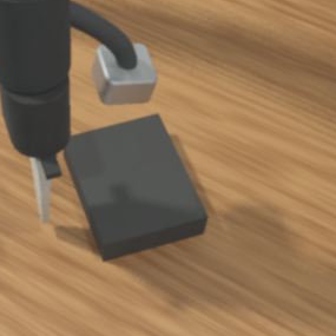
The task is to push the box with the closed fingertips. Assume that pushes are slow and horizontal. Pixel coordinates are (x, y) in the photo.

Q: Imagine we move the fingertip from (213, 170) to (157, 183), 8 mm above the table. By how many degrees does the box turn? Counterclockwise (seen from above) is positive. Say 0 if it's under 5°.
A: 0
